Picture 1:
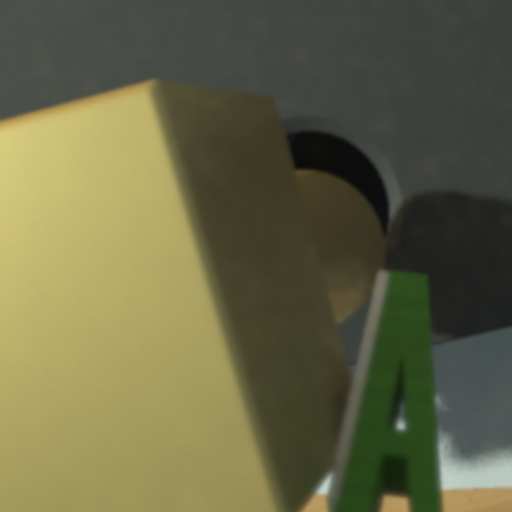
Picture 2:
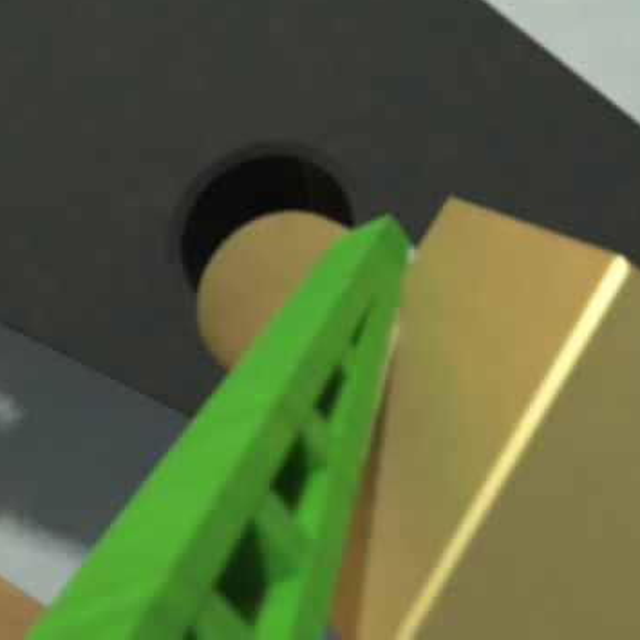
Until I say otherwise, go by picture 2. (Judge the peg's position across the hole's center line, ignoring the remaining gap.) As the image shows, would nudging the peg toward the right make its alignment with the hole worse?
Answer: No

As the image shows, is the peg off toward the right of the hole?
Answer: No

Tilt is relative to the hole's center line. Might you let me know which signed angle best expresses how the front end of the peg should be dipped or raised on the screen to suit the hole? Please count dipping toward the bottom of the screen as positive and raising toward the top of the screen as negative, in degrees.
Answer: -4°

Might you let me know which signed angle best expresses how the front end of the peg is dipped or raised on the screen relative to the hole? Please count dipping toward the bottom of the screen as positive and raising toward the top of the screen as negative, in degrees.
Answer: +4°

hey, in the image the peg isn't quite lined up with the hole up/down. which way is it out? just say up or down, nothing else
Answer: down

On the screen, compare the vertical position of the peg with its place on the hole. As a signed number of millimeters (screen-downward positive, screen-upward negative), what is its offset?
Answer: +3.8 mm

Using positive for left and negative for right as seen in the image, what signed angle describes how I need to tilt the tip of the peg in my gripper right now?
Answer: -3°

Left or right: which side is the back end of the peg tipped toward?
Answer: Right
